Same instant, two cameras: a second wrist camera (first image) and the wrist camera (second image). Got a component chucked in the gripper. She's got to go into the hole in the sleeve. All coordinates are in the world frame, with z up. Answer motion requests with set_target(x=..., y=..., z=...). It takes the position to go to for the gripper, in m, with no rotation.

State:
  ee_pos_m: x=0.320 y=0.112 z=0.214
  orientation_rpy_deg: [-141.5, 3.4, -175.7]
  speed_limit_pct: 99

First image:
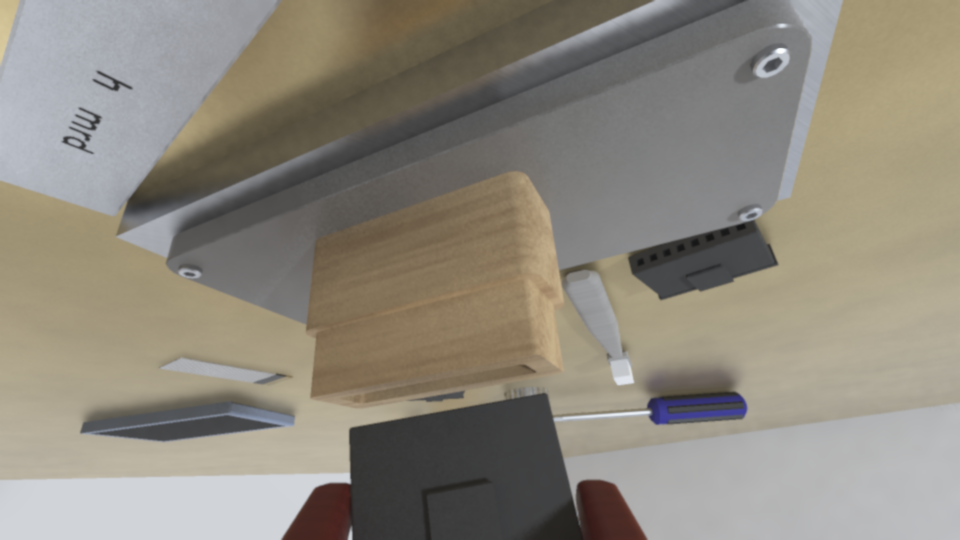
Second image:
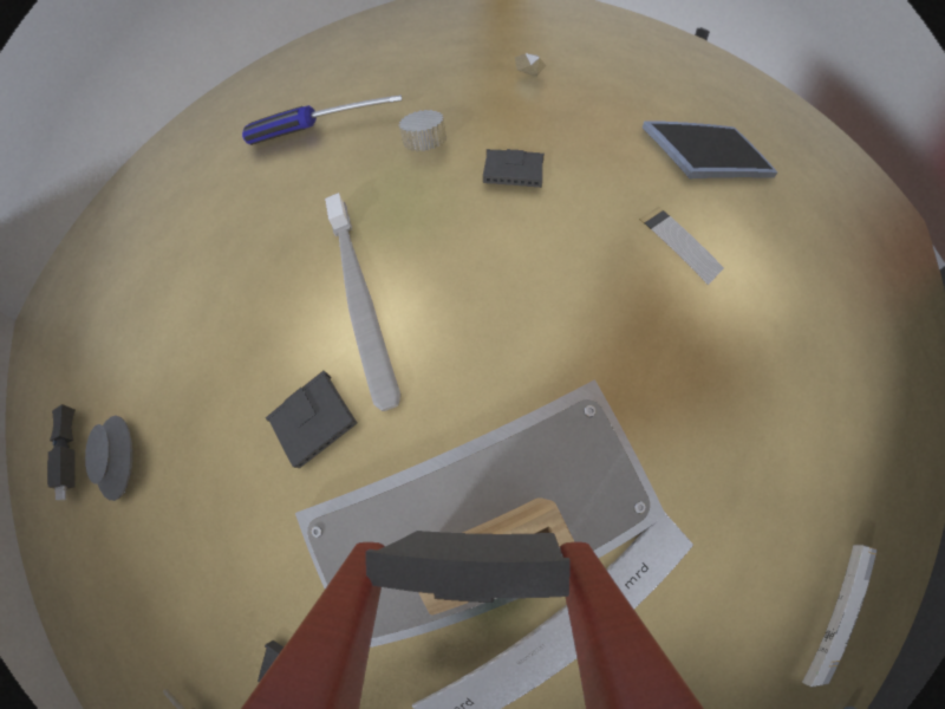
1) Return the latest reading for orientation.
[-141.5, 3.4, -175.7]

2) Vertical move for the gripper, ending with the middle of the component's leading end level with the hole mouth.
set_target(x=0.320, y=0.112, z=0.210)
